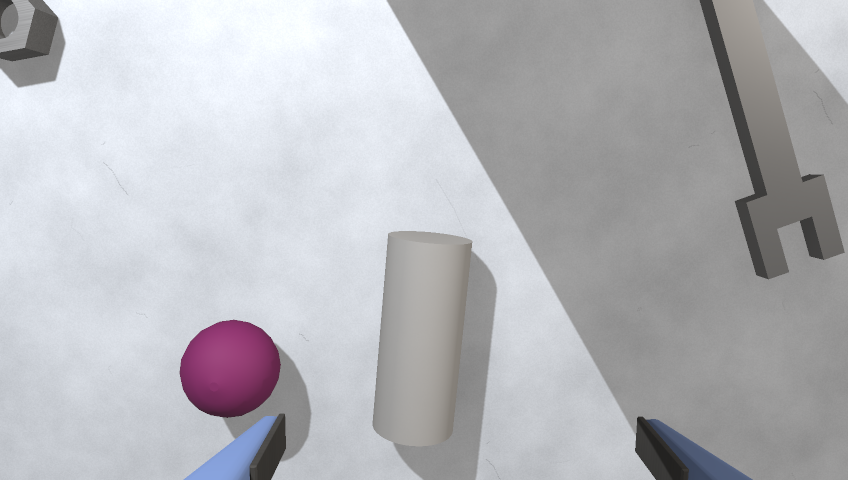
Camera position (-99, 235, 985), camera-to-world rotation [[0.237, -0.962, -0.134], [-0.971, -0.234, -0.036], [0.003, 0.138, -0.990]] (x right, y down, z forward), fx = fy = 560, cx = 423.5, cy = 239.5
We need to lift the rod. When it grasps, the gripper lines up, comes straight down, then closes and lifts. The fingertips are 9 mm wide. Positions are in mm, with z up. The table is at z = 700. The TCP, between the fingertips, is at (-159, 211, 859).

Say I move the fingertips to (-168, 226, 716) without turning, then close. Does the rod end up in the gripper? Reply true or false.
true
